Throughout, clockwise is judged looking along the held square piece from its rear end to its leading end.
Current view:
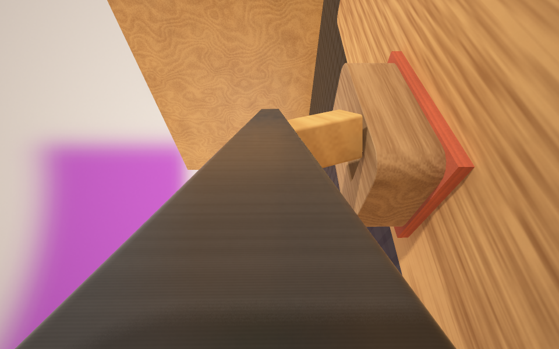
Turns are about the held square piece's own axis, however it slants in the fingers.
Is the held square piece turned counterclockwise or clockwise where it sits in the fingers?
Counterclockwise
